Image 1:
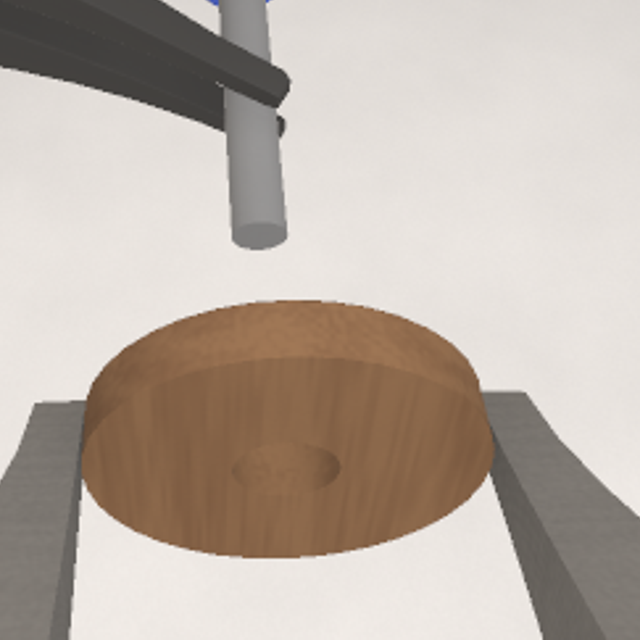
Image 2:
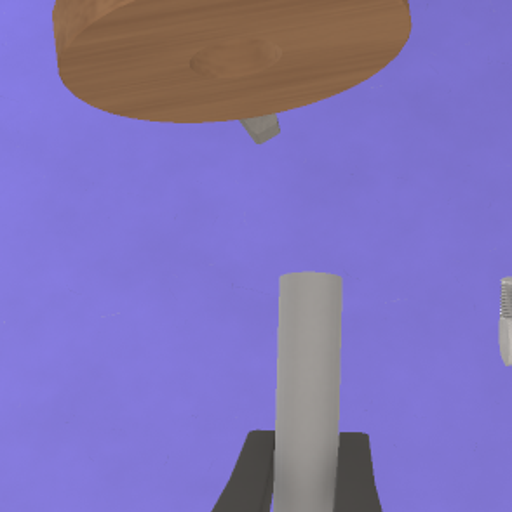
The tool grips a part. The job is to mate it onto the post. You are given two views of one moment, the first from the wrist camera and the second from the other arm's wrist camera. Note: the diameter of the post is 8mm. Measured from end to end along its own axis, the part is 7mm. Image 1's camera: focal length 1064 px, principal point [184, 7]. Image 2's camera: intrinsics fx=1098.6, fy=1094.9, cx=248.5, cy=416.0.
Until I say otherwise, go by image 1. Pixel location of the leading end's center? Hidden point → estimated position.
[281, 413]
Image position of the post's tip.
[259, 236]
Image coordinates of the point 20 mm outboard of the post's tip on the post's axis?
[270, 374]
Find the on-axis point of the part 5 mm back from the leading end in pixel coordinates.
[285, 455]
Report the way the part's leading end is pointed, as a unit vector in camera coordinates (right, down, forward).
[-0.01, -0.64, 0.77]
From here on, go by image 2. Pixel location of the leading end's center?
[235, 59]
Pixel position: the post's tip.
[310, 278]
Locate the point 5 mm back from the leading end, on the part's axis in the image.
[230, 22]
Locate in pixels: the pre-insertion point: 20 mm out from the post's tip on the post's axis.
[314, 124]
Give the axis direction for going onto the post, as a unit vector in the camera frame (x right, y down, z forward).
[-0.03, 1.00, -0.07]
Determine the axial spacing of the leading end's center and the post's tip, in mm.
28.9 mm
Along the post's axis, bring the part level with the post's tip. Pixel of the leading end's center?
[228, 278]
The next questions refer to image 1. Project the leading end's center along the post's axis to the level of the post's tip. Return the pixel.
[264, 197]
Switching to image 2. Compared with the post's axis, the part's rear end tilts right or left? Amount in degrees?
Left, 9°
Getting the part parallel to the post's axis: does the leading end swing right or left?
Left
